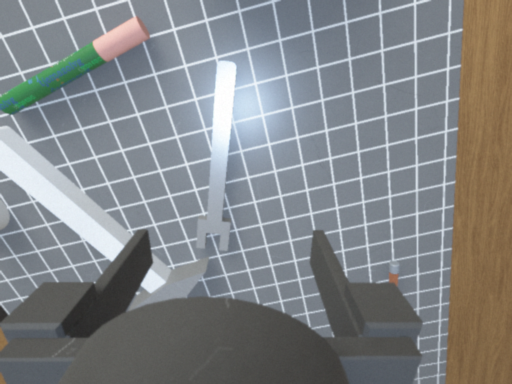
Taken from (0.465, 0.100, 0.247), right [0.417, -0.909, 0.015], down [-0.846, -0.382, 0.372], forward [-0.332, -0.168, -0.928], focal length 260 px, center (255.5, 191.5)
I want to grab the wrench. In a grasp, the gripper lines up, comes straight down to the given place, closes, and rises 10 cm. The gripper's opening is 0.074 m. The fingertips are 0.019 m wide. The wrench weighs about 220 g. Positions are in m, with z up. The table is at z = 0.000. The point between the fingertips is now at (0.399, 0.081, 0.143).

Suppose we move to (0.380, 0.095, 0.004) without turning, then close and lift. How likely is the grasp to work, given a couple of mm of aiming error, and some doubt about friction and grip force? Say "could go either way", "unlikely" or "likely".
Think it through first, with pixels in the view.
Open fingertips: (182, 174) and (258, 175)
Their height above the table: 0.004 m
Way in: clear.
The fingers overlap it by 0.005 m from their tips.
Width at the pads: 0.016 m
Once gripped, the pads press on it head-on.
Weight: about 220 g
Center of mass: (218, 175), 0.000 m horizontally from the middle of where it's gripped
The pads can hold that.
Answer: likely

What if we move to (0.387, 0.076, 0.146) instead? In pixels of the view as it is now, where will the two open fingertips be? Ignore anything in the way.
(152, 271) and (308, 271)

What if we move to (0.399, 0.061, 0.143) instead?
(191, 259) and (345, 259)

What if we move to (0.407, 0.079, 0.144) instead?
(159, 234) and (322, 235)

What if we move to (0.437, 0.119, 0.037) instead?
(166, 112) and (262, 114)
